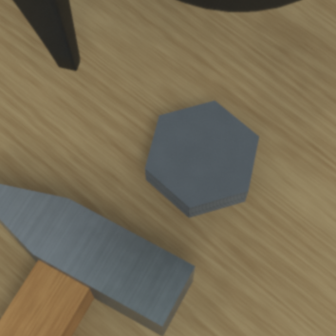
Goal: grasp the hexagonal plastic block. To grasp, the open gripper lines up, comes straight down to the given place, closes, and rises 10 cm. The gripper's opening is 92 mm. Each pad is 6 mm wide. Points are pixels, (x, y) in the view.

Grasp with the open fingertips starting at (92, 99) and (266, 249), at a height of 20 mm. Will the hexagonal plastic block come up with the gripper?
No
